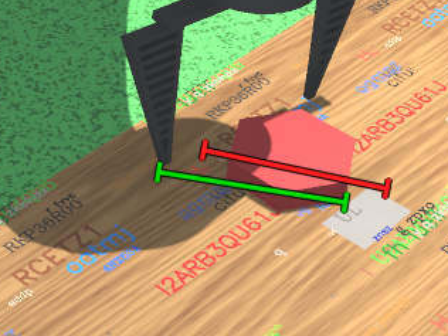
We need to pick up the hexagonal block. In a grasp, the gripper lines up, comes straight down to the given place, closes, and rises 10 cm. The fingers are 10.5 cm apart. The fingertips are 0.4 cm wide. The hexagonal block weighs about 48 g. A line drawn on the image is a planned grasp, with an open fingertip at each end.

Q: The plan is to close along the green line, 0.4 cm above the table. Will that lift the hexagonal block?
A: No.
